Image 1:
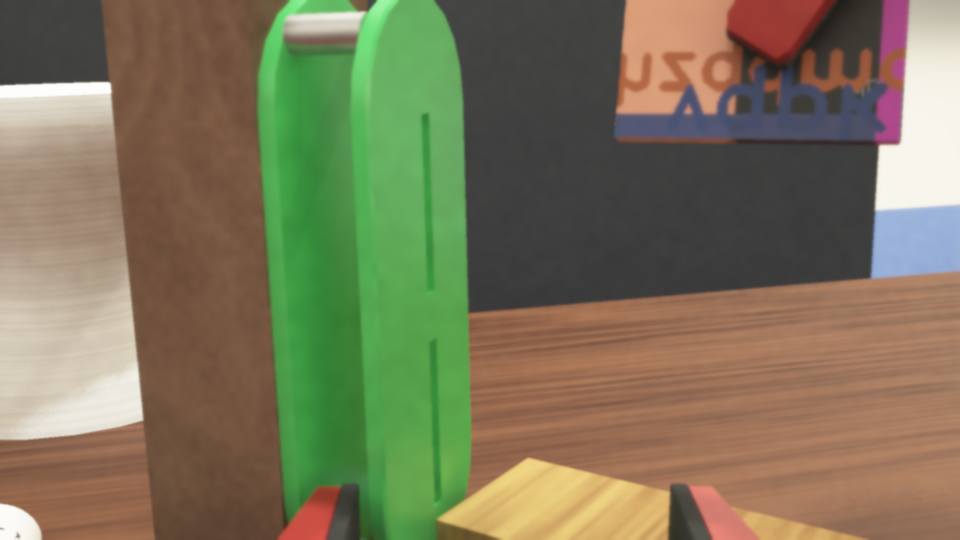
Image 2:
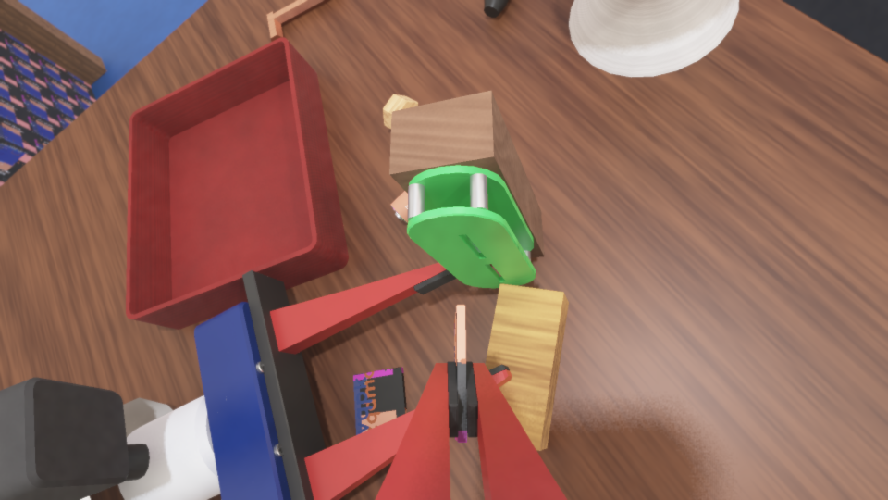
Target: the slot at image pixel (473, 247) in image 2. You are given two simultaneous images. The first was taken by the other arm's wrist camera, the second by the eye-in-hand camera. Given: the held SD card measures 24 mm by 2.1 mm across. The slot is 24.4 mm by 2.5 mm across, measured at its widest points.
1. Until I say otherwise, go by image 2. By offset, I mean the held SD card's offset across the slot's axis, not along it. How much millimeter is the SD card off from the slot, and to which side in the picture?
4 mm to the left
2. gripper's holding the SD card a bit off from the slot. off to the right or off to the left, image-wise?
to the left
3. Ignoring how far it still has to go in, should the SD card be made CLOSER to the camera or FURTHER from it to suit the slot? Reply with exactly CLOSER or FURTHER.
FURTHER
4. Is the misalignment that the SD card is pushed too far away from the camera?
No
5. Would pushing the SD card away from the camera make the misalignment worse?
No
